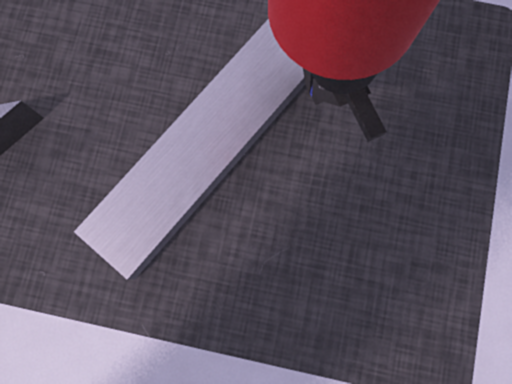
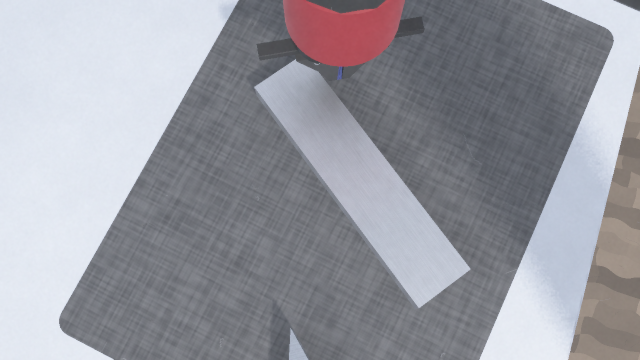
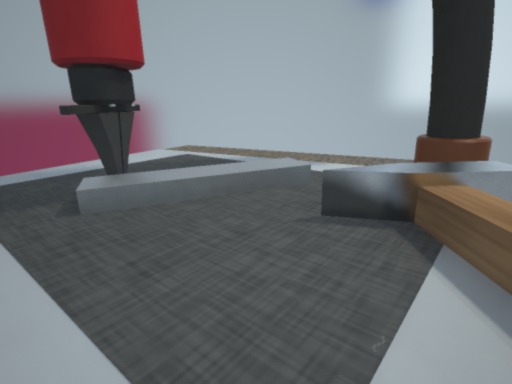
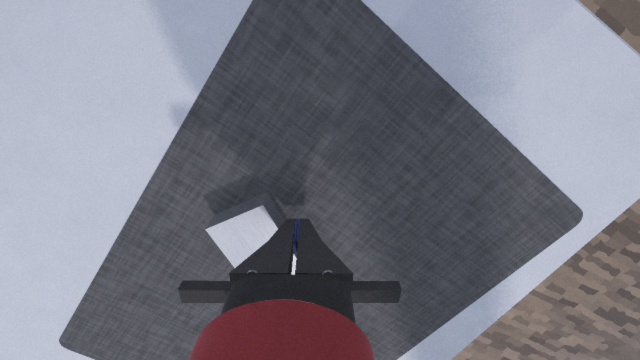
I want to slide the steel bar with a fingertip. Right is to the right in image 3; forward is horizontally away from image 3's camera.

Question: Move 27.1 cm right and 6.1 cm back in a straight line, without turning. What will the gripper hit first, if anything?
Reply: The steel bar
